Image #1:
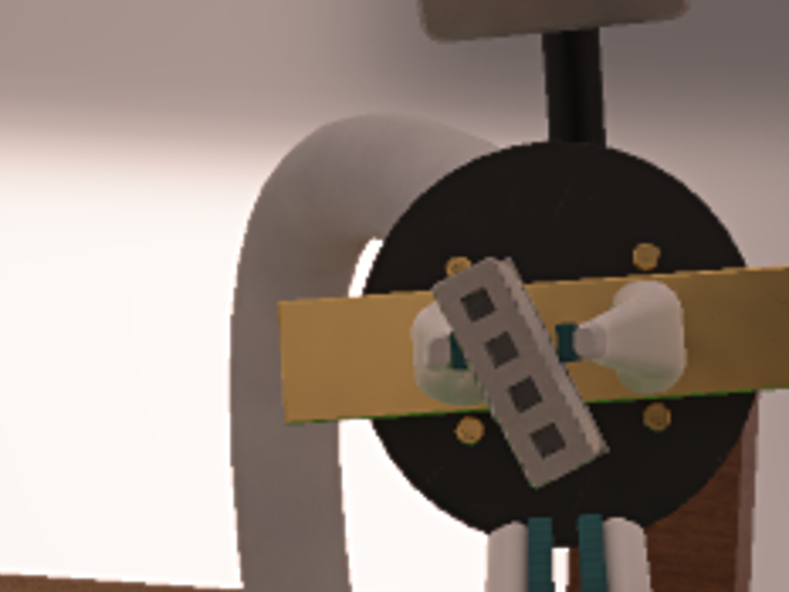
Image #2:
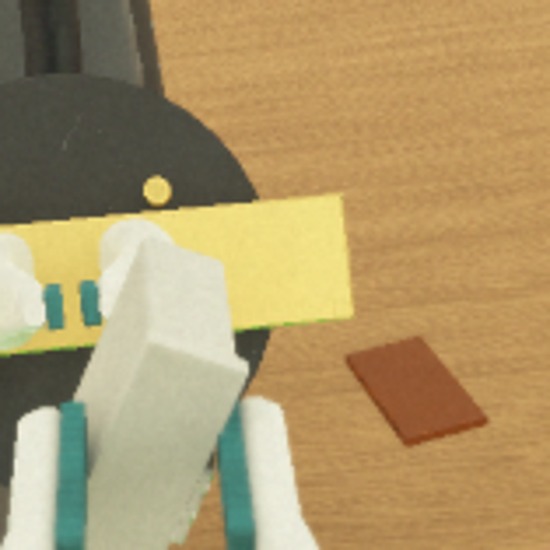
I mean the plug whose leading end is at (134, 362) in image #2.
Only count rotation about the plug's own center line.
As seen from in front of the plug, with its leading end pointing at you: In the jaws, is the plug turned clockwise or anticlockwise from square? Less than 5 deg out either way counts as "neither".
anticlockwise
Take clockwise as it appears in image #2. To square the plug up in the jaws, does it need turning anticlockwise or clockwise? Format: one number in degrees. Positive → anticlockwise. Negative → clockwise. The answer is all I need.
23
